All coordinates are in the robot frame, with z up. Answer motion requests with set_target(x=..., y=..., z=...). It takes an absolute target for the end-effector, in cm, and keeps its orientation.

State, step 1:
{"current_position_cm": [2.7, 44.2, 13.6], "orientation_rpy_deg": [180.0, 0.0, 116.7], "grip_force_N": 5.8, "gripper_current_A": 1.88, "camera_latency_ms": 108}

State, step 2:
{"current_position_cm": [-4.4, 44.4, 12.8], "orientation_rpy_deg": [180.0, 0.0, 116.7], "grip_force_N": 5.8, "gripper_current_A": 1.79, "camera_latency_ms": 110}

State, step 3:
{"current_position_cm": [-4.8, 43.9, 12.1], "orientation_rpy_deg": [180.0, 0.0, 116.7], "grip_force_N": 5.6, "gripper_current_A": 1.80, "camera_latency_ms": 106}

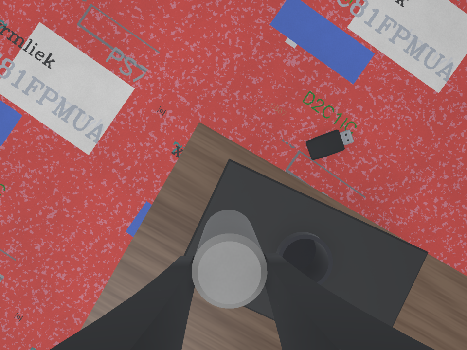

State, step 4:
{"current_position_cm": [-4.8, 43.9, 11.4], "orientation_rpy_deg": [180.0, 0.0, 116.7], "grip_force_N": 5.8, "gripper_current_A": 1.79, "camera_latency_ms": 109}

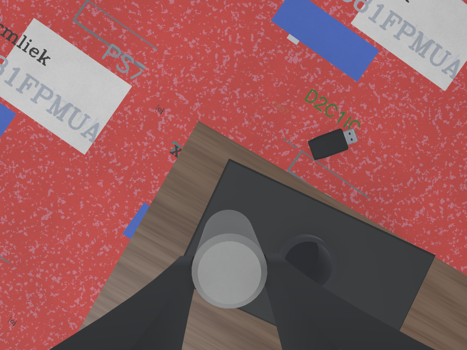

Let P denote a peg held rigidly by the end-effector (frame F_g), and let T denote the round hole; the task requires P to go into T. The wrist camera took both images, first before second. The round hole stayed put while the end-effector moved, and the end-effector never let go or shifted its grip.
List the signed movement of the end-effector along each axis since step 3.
[0.0, 0.0, -0.7]
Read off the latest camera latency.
109 ms
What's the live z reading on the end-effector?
11.4 cm
